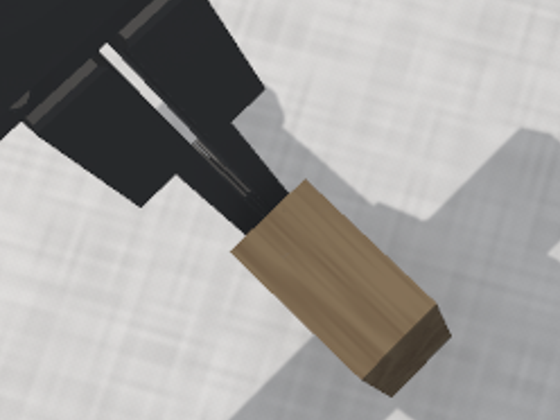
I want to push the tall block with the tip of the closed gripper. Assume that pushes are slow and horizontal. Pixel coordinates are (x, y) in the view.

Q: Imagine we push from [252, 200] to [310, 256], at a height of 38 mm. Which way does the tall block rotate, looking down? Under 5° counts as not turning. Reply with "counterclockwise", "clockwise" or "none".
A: none
